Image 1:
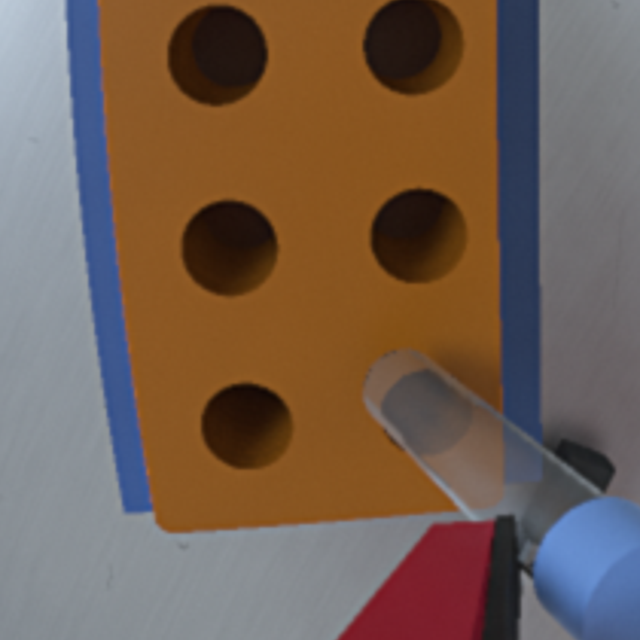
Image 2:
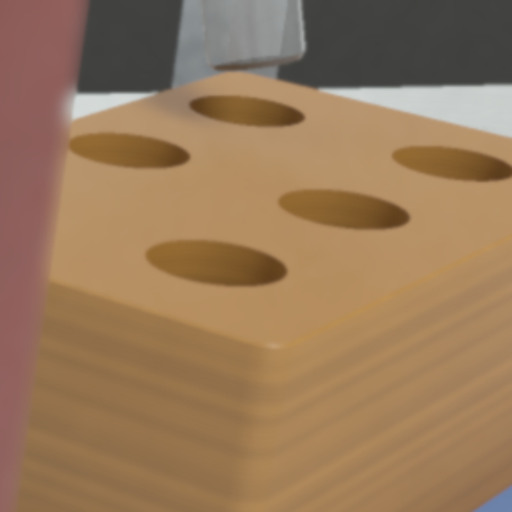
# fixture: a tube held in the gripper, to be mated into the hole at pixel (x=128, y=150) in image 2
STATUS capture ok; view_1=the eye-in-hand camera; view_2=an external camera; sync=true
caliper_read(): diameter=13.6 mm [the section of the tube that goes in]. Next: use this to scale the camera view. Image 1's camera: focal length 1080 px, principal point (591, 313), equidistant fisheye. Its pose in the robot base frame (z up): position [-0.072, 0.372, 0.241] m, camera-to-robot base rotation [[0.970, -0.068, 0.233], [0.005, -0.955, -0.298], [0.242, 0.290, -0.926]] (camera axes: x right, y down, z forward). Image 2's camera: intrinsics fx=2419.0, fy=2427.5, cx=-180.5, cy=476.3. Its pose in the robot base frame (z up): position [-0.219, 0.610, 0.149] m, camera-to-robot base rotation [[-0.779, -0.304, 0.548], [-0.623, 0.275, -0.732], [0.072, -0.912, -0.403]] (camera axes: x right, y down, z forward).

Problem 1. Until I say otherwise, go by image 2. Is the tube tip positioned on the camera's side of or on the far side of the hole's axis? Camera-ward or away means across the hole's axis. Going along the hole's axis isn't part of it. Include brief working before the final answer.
Image 2: tip at (256, 63), hole at (128, 150)
Image 1: tip at (399, 386), hole at (419, 236)
Let g be the gap along the axis, d the offset away from image 2's camera, and s the offset to the right in image 2
s ≈ 15.7 mm
In image 2 it looks 14.0 mm out along the axis: 0.96 g + 0.27 d - 0.01 s = 14.0
In image 1 it looks 22.1 mm out along the axis: 0.24 g + 0.96 d + 0.15 s = 22.1
Solving: g = 9.6 mm, d = 18.2 mm
Answer: far side
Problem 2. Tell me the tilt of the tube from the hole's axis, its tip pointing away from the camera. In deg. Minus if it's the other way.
-6
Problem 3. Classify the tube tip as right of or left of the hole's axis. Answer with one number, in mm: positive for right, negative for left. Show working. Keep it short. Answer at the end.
Tip at (256, 63), hole at (128, 150)
Gap along the axis ≈ 9.6 mm
Pushed straight in, it lands at (246, 129)
Its miss has a component of 114.0 px right
Scale that way ≈ 7.25 px/mm
Offset = 114.0 / 7.25 = 15.7 mm
Answer: 15.7
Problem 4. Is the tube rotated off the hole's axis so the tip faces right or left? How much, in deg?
14° right
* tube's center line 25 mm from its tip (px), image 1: (454, 436)
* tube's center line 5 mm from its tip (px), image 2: (252, 27)
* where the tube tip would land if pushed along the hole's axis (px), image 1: (395, 367)
